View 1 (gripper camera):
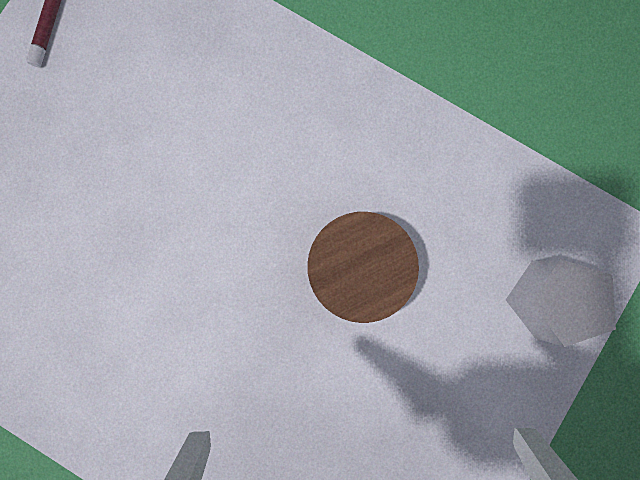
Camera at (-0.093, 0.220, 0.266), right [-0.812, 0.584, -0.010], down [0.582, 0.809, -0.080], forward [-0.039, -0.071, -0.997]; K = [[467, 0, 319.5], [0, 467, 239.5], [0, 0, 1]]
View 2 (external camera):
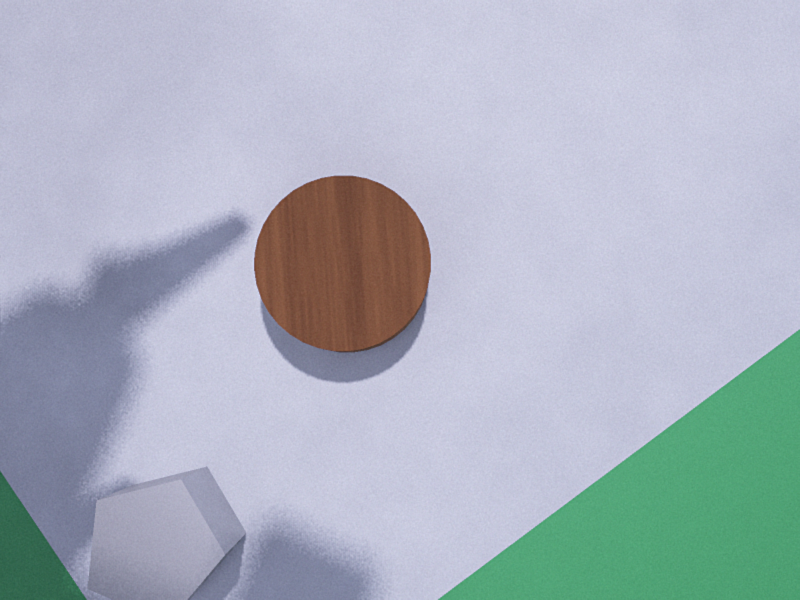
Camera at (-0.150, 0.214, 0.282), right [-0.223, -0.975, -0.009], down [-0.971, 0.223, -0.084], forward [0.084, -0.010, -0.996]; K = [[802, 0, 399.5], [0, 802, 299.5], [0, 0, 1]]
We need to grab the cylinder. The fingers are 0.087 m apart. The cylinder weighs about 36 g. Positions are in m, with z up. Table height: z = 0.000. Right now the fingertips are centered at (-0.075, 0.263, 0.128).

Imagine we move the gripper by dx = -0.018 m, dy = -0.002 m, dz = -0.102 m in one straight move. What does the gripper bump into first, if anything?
Nothing
